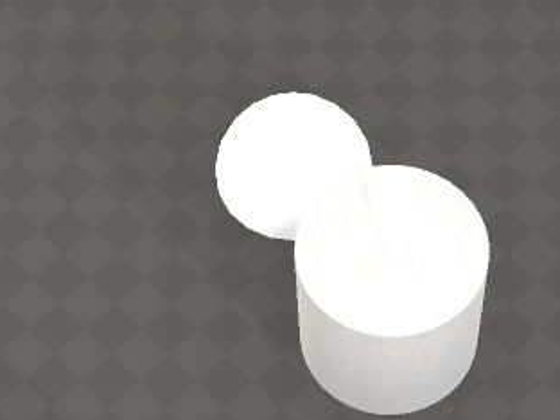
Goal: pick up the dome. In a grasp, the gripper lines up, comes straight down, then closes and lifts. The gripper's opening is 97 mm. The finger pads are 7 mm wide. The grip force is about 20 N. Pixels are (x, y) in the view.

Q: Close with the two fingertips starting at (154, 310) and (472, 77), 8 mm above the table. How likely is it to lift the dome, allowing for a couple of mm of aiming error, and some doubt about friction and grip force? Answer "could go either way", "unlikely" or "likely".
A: unlikely
